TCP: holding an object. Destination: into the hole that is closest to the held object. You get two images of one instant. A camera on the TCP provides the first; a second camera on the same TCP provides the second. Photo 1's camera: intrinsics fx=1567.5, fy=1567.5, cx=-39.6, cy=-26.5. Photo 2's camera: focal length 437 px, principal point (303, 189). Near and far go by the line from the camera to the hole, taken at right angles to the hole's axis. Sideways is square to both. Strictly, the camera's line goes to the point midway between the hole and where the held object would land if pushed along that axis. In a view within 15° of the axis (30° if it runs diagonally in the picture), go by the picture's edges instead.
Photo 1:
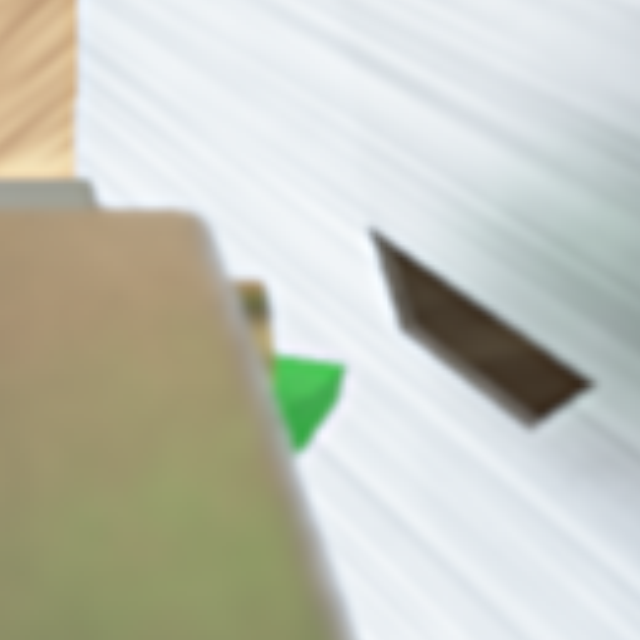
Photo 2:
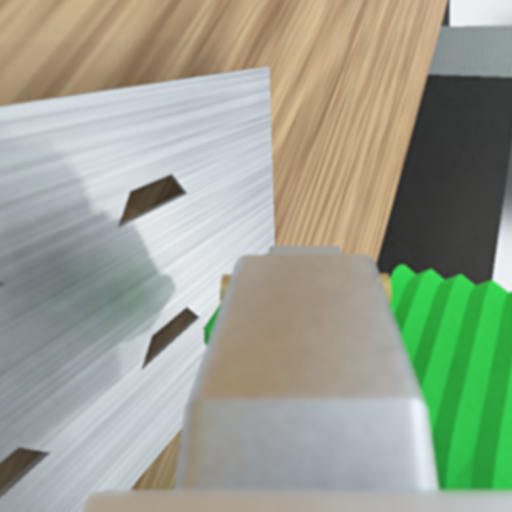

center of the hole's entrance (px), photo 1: (466, 338)
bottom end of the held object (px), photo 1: (297, 374)
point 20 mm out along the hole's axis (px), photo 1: (228, 409)
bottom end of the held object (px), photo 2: (214, 318)
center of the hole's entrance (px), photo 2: (171, 331)
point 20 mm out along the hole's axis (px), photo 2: (235, 352)
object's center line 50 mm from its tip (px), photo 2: (395, 374)
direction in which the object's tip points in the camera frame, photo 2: [-0.84, -0.07, 0.54]
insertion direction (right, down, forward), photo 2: [-0.91, -0.14, 0.40]
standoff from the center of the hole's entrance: 10.2 mm
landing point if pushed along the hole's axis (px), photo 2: (184, 308)
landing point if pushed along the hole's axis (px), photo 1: (409, 340)
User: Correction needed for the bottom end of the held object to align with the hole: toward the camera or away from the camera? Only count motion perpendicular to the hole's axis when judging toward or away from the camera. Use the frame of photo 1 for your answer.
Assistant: toward
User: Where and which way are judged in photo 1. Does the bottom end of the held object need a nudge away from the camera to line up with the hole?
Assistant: no
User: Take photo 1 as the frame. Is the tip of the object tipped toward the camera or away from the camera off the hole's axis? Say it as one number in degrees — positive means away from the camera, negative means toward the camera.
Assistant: +1
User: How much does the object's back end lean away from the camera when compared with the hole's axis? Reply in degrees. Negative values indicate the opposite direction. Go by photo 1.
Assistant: -1
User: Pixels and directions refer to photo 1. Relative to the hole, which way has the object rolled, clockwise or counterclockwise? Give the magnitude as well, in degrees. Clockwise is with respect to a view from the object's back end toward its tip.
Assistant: counterclockwise, 24 degrees
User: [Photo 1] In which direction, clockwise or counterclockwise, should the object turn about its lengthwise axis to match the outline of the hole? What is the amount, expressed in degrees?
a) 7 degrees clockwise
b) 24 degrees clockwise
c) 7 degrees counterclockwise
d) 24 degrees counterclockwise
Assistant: b
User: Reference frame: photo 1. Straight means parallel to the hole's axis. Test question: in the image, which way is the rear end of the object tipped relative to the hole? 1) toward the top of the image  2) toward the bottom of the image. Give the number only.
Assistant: 2
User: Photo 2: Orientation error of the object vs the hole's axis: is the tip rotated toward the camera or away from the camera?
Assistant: away
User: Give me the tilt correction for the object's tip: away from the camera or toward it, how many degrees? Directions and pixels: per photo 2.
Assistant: Toward the camera, 10°
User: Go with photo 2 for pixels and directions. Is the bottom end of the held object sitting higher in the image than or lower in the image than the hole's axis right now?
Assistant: higher
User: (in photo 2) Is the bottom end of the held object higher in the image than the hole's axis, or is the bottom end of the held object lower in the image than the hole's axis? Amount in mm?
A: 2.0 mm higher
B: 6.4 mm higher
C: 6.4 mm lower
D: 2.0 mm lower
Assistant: B
